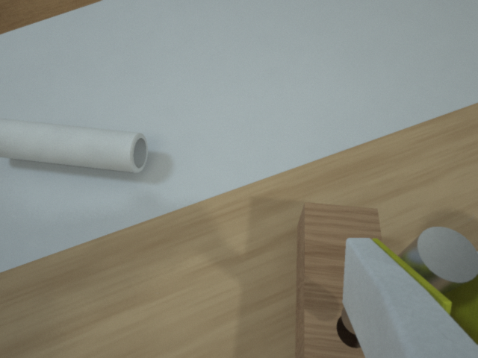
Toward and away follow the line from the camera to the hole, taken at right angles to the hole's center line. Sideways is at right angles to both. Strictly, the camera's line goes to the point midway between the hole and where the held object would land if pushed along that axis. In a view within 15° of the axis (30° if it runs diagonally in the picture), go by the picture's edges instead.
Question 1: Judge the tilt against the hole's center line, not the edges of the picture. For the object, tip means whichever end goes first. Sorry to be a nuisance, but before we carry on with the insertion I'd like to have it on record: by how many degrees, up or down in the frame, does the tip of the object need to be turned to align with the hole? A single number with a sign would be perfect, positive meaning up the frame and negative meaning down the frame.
+2°
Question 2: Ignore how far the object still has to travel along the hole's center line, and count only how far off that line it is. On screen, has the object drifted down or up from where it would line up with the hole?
Up
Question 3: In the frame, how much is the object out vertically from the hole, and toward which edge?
2.7 mm, toward the top edge
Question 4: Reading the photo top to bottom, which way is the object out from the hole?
Toward the top
